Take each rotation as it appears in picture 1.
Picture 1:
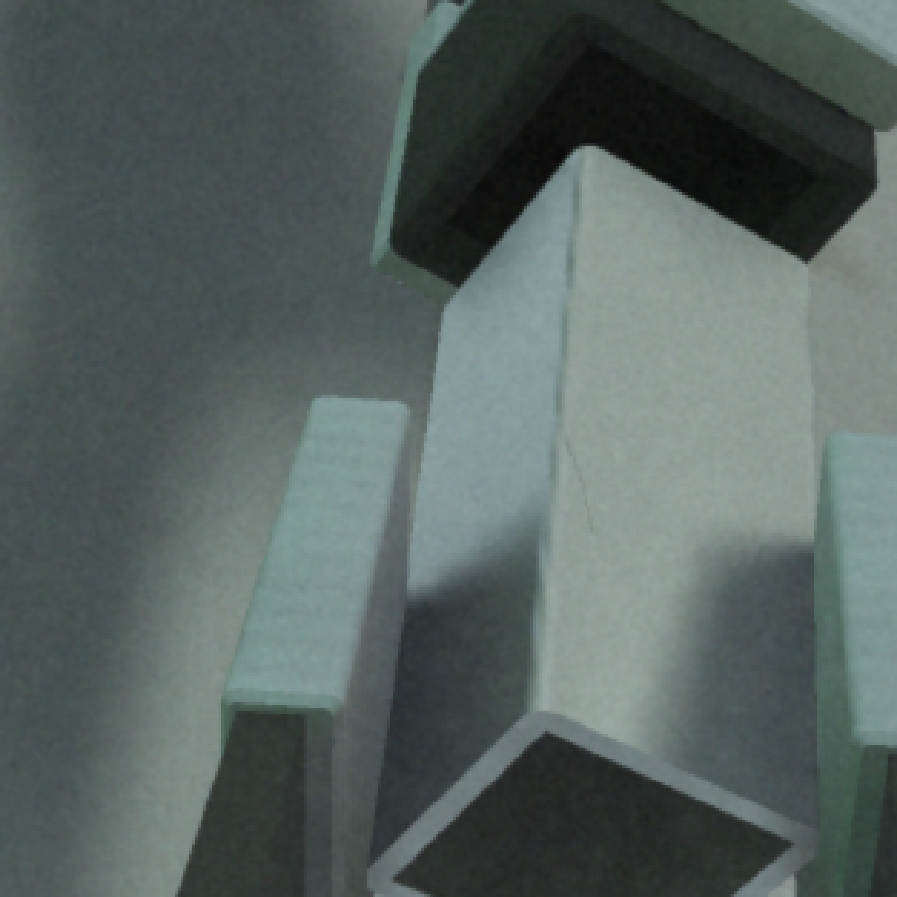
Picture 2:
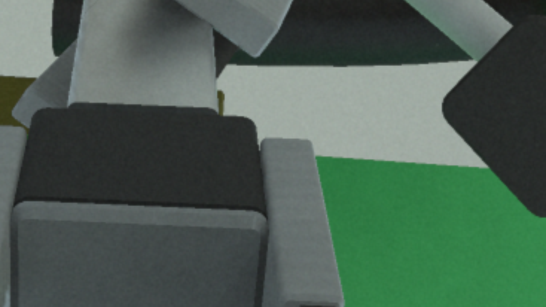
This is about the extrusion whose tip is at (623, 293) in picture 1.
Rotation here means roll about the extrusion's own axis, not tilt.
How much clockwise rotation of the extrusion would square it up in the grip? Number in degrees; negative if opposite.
-31
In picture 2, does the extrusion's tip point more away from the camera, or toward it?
Toward
